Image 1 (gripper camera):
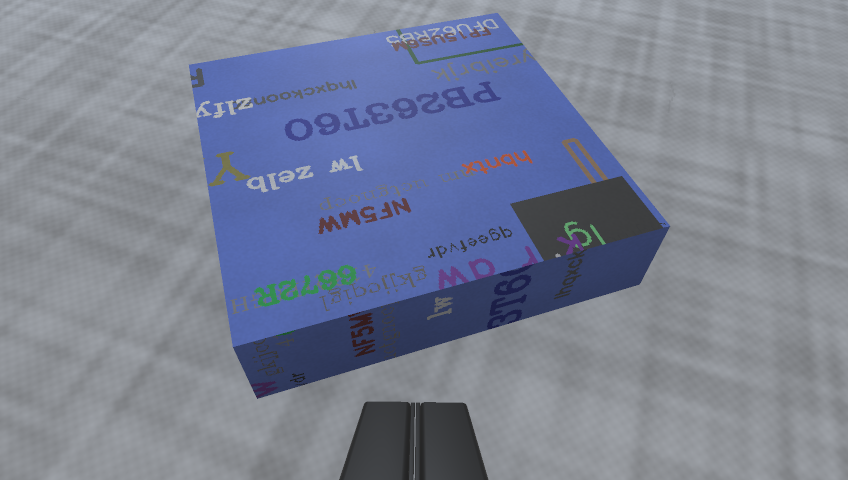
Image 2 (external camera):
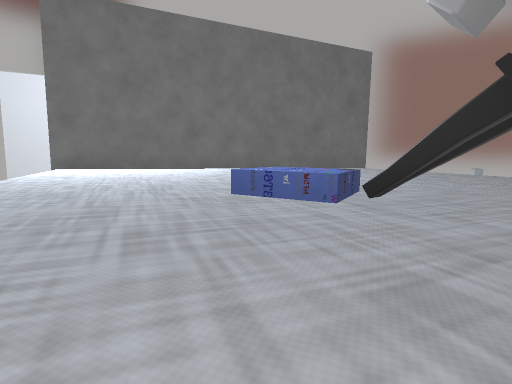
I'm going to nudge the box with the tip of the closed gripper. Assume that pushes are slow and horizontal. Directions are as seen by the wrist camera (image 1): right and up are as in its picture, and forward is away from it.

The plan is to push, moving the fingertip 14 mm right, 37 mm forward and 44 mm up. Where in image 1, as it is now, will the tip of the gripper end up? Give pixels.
(469, 214)

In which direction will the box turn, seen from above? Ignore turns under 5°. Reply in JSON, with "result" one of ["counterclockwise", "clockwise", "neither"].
{"result": "counterclockwise"}
